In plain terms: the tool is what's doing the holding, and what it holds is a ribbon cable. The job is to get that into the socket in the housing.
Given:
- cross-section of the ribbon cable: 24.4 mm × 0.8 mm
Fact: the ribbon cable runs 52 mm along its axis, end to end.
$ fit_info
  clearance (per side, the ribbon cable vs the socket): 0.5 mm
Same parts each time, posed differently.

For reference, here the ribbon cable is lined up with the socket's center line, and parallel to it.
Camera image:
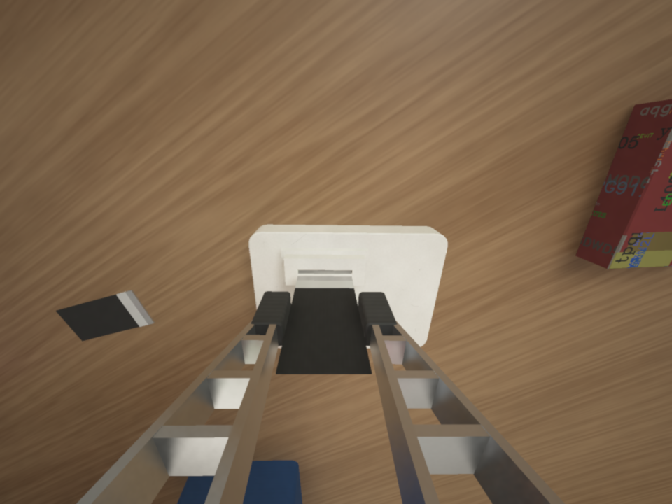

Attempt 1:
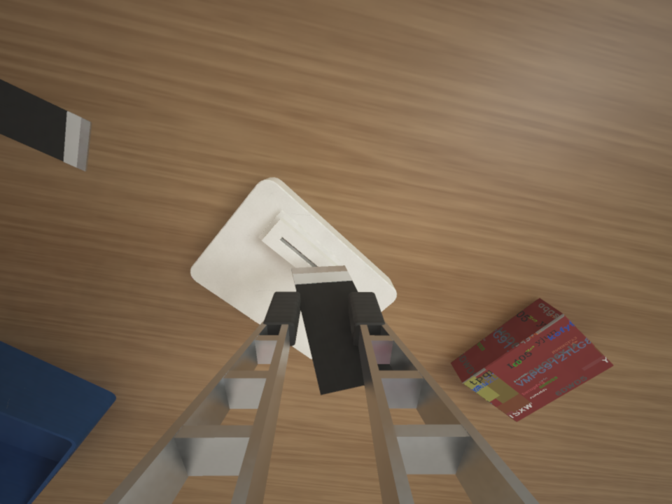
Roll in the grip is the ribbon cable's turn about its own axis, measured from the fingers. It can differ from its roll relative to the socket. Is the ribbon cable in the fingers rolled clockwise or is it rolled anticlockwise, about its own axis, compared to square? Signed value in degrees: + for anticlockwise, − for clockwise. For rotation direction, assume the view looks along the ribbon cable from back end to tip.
-9
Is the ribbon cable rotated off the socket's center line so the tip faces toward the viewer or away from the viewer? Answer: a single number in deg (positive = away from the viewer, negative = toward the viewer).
-12
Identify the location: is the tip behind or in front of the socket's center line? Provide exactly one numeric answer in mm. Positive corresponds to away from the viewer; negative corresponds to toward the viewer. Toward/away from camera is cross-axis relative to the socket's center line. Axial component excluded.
-1.5
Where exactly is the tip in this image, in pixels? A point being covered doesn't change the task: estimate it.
(318, 267)

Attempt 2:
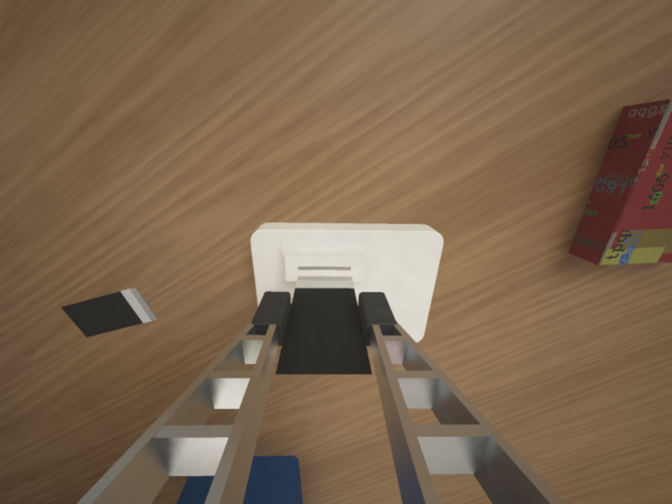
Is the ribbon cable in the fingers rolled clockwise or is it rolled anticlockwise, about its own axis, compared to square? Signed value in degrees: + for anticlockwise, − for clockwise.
0
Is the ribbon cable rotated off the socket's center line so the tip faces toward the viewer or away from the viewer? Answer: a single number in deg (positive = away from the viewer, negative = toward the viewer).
0
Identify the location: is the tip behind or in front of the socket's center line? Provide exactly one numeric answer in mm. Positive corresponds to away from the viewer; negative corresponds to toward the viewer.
0.0
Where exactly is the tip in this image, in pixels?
(324, 277)

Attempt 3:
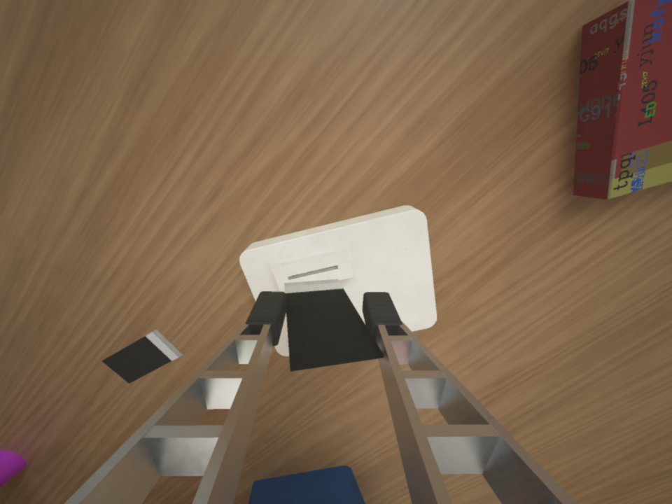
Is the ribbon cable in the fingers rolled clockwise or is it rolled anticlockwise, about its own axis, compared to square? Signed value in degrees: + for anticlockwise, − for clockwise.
0
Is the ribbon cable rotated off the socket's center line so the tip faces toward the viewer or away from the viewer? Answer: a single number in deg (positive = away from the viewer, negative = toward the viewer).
5
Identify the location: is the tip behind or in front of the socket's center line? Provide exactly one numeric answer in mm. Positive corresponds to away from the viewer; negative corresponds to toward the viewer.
-0.3
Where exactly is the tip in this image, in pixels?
(311, 281)

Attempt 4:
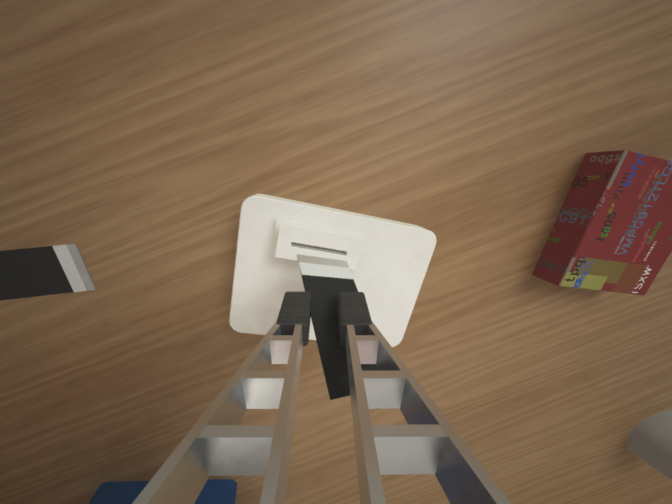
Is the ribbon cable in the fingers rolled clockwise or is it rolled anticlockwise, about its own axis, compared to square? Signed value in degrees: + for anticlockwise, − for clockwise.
-28
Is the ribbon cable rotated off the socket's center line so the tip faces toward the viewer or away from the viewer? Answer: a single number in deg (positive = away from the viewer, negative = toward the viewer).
-34
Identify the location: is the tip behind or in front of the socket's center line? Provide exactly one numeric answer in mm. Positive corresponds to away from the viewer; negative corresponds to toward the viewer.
2.1
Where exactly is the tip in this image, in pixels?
(323, 258)

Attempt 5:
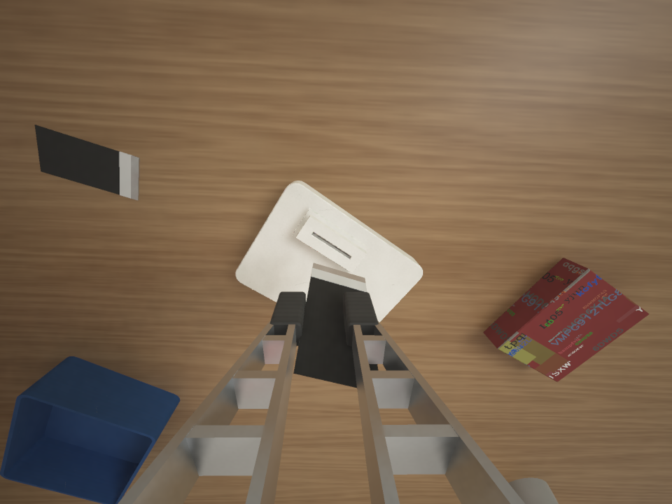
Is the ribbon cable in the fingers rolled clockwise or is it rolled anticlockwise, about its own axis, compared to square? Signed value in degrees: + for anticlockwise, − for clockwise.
-17
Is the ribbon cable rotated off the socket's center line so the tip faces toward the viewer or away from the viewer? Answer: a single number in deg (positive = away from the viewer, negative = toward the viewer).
-8
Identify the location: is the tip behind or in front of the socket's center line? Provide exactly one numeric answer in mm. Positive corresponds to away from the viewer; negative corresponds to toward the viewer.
2.1
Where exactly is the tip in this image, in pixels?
(339, 271)

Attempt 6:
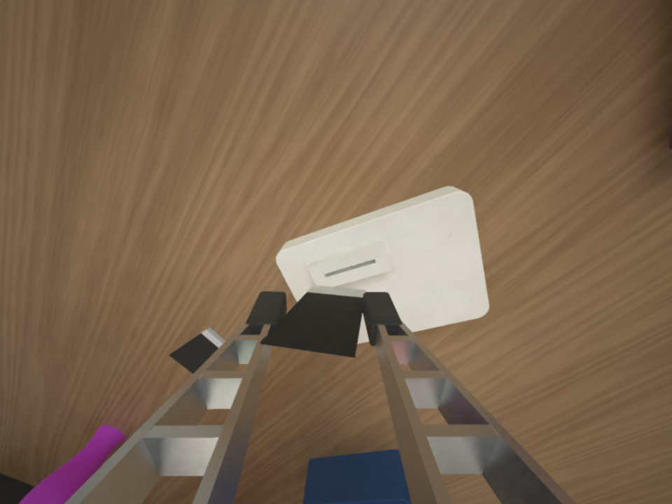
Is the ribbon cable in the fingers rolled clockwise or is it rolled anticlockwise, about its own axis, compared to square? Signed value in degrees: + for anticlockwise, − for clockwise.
-1
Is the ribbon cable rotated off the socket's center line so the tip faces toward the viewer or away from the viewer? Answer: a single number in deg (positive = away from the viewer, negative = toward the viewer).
16
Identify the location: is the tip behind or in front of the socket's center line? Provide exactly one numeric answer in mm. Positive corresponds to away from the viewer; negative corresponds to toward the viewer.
5.6
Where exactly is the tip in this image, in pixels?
(338, 288)
